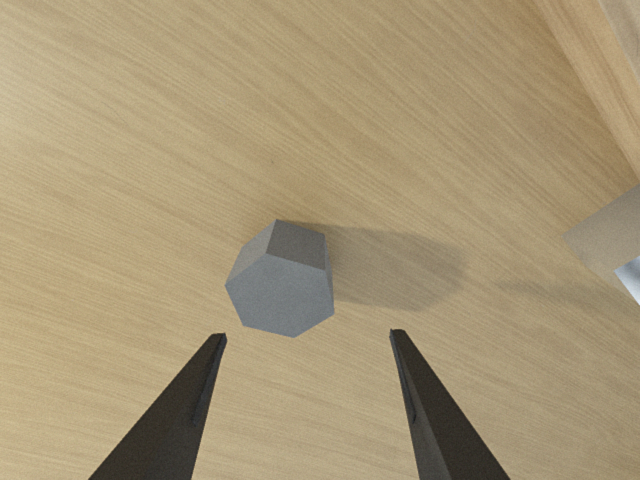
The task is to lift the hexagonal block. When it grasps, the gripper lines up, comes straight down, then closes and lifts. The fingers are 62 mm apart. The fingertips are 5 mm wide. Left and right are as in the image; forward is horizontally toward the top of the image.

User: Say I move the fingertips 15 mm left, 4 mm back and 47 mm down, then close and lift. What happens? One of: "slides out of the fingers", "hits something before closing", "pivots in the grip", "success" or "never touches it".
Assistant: success

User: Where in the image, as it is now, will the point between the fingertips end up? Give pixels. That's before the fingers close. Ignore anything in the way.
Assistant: (282, 269)
